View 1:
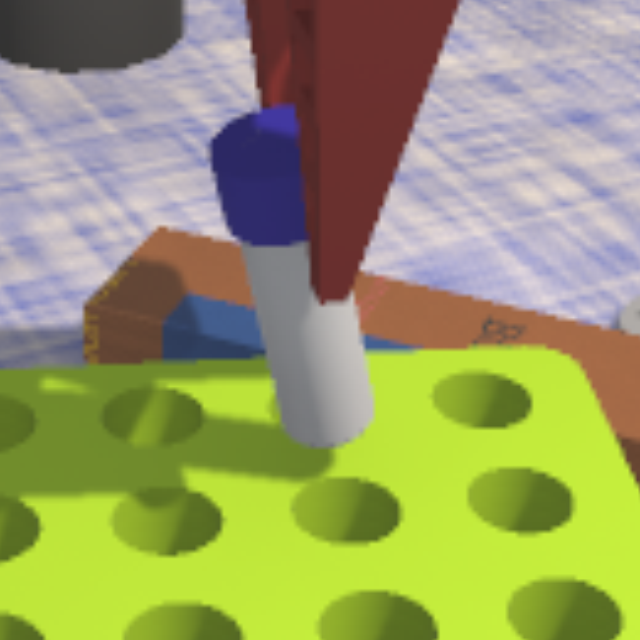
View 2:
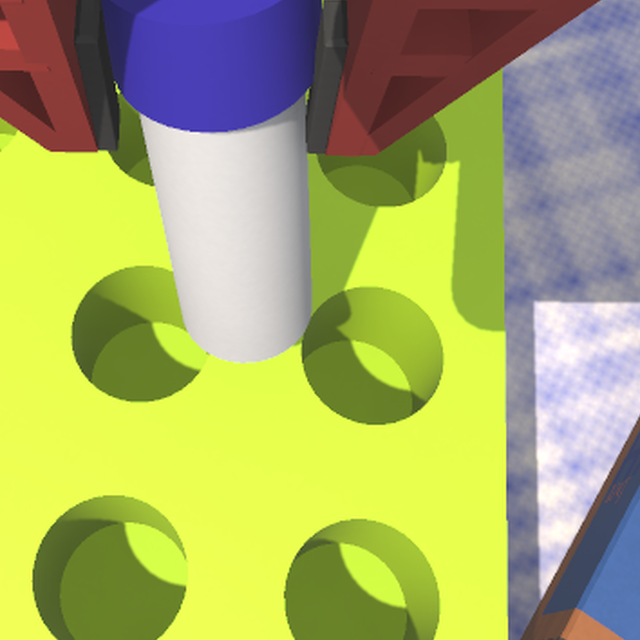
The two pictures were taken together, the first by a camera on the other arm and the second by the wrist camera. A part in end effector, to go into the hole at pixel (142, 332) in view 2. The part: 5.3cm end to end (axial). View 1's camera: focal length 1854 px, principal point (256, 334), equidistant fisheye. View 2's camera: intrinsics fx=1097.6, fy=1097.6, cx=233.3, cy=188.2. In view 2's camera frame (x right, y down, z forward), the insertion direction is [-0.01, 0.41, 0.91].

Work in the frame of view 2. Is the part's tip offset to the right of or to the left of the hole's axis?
right
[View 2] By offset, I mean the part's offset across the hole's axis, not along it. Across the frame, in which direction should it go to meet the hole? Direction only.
left
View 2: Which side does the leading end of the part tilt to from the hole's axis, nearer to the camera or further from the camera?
nearer
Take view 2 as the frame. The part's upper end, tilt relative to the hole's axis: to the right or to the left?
left
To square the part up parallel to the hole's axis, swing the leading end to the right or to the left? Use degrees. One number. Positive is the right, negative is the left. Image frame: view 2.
-4
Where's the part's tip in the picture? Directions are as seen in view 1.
(329, 418)
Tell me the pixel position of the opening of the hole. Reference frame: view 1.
(346, 510)
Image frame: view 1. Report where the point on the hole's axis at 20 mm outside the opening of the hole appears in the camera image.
(354, 403)
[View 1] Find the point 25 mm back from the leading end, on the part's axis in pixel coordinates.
(303, 295)
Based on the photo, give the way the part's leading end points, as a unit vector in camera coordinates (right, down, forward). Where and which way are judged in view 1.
[0.18, 0.75, 0.64]
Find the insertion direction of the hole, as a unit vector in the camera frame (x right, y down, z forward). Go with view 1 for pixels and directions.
[-0.03, 0.84, 0.54]
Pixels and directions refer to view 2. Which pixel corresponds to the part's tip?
(247, 309)
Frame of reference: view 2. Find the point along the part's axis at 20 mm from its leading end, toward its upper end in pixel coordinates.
(234, 204)
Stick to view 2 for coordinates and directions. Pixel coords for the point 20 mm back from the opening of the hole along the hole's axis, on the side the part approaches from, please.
(130, 275)
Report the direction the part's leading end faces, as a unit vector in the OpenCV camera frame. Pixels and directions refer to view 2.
[0.07, 0.61, 0.79]
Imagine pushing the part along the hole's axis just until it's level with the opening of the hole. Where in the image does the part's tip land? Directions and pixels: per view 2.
(245, 331)
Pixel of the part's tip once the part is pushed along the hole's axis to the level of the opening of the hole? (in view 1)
(326, 463)
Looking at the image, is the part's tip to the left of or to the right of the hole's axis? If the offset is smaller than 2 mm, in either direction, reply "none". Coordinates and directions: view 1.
left
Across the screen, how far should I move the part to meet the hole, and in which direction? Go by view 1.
3.6 mm to the right
